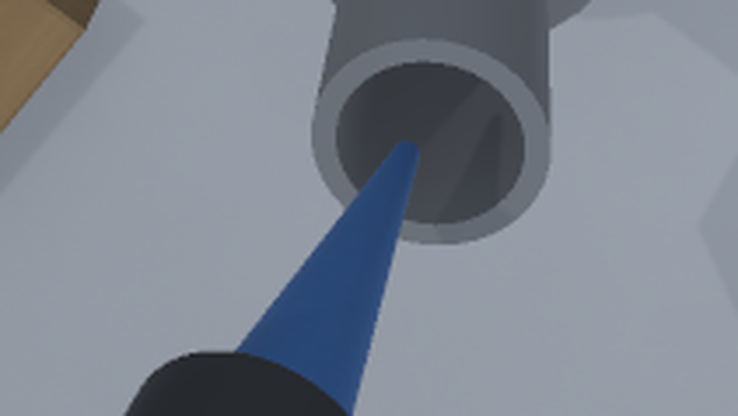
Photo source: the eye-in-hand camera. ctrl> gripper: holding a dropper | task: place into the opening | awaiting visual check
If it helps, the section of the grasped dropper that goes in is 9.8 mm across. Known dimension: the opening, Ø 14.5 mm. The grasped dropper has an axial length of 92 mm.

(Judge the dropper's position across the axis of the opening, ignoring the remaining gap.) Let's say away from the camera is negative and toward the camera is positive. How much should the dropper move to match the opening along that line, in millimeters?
+0.7 mm
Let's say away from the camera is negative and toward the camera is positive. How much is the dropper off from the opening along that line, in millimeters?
-0.7 mm
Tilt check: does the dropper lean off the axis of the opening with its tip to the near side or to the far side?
Near side
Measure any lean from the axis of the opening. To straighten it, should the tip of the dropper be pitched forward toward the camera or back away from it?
The tip should be pitched back away from the camera.
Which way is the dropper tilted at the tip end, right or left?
Right
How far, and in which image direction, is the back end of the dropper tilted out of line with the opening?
11.2° to the left
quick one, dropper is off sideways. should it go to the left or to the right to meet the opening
to the right
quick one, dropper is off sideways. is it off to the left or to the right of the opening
to the left
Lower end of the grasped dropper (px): [407, 152]
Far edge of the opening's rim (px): [420, 223]
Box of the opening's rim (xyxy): [336, 61, 524, 224]
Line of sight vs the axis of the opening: 31.8 degrees
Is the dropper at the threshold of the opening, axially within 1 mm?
Yes
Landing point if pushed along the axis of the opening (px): [407, 149]
